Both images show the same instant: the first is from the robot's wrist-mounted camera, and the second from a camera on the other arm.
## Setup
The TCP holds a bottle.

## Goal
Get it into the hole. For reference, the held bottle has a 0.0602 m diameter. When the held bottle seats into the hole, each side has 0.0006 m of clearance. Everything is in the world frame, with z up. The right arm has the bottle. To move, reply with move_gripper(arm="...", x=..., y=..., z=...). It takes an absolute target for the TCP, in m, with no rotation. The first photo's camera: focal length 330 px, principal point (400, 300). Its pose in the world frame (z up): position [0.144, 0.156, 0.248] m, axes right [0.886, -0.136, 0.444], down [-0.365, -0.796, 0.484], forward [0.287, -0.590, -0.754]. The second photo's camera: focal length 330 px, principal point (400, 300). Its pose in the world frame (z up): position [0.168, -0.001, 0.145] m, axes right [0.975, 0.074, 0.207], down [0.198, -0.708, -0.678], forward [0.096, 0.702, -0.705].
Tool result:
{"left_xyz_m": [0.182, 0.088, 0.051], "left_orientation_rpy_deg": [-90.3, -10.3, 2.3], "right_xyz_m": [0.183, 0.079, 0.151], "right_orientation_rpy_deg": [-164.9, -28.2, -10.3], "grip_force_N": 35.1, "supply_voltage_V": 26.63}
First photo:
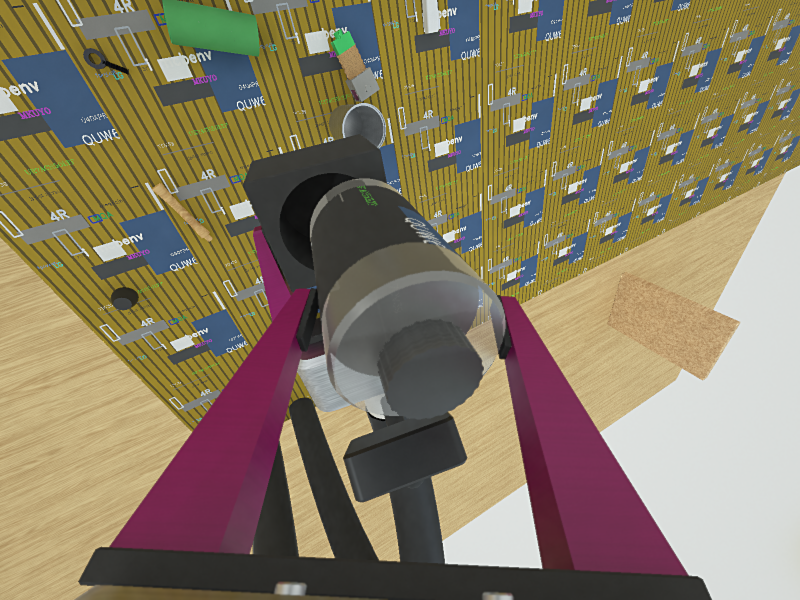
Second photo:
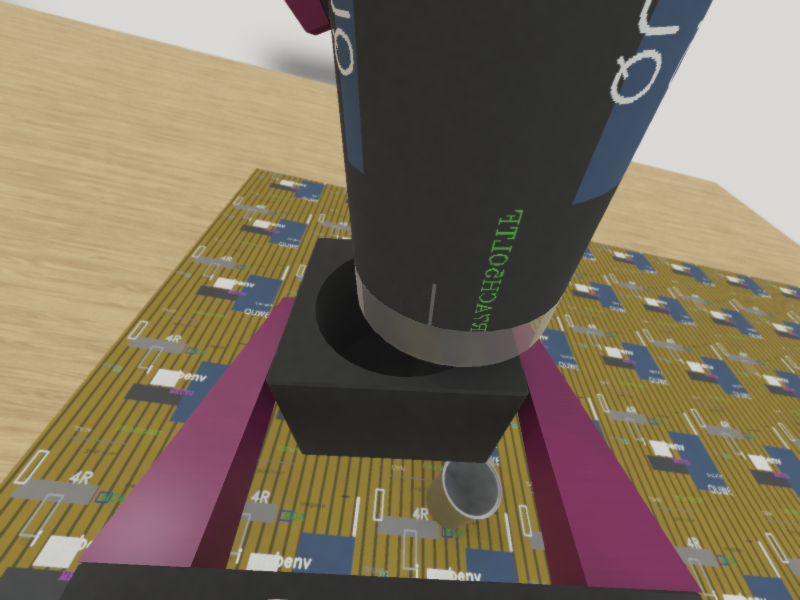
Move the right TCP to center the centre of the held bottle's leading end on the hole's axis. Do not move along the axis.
move_gripper(arm="right", x=0.168, y=0.082, z=0.148)

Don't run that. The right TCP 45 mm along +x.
move_gripper(arm="right", x=0.228, y=0.079, z=0.151)
